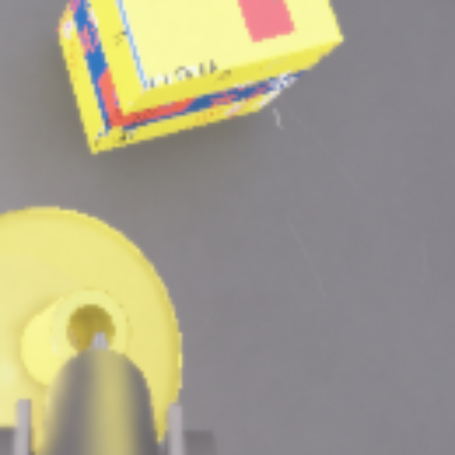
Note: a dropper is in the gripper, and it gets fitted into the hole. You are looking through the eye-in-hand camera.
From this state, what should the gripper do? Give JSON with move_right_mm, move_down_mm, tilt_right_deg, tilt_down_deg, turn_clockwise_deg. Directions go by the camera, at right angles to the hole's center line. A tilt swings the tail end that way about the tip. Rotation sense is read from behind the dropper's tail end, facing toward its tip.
{"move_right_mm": 0.0, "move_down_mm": -1.3, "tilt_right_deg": 10, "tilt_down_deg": -15, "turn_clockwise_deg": 0}
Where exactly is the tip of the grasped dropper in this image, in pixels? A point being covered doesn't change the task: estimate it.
(99, 337)
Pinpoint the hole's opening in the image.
(90, 330)
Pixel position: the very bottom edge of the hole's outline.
(91, 357)
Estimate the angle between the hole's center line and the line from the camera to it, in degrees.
10
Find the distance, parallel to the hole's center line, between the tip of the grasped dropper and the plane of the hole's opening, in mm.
Hard to tell from nearly end-on: about 0 to 10 mm. A side view would help.
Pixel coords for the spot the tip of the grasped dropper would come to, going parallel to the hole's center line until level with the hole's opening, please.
(91, 340)
